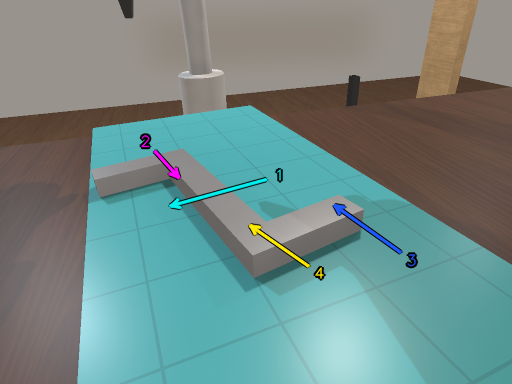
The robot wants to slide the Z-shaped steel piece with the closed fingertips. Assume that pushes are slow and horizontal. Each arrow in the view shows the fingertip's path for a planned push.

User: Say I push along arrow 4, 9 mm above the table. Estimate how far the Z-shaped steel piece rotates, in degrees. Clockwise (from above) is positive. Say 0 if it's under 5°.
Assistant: 0
